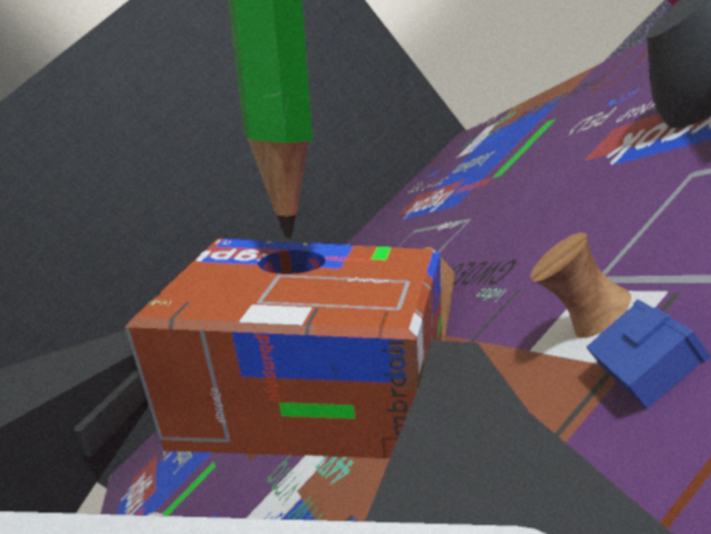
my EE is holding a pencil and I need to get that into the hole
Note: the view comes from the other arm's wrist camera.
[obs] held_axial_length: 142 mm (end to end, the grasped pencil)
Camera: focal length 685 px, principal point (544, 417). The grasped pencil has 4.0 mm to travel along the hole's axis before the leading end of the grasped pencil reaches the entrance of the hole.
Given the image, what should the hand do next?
Tilt the pencil's tail end 3° to the left and 5° nearer to the camera, pivoting on its leading end. Then slide it straight in.
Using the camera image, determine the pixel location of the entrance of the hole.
(292, 261)
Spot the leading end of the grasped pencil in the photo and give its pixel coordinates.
(288, 237)
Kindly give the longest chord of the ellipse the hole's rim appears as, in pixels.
68
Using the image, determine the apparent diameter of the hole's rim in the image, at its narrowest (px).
24
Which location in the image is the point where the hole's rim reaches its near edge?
(293, 274)
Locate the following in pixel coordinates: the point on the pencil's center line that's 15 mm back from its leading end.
(278, 134)
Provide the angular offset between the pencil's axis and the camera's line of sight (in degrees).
75
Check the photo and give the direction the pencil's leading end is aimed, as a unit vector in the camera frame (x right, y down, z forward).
[-0.08, 0.87, 0.48]
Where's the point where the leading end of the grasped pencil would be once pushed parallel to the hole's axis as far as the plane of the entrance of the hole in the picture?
(292, 261)
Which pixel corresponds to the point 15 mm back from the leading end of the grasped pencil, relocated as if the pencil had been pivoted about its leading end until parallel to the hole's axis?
(273, 135)
